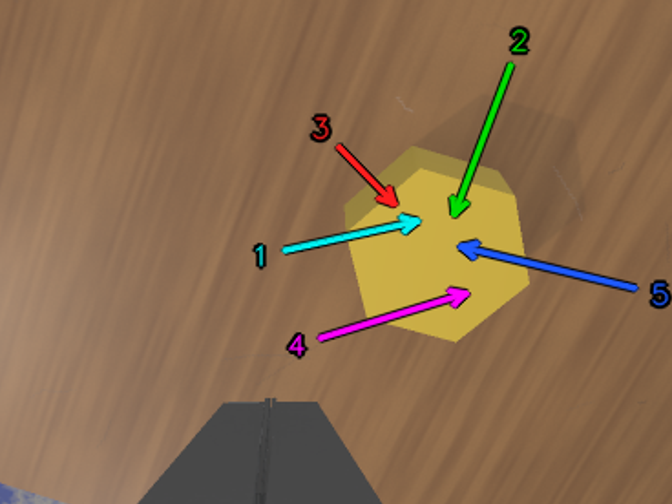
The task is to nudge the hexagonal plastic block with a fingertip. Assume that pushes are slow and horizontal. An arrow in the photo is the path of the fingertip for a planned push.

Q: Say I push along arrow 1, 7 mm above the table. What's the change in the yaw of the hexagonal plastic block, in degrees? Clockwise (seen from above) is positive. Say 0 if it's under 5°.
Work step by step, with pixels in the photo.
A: The push goes from (285, 250) to (417, 221).
In the photo, it goes mostly right.
The center of mass is at (433, 243). Projected to the push's height, it's at (431, 237).
The push's line passes above the center of mass.
Pushing right, above the center of mass, turns it clockwise.
Answer: 10
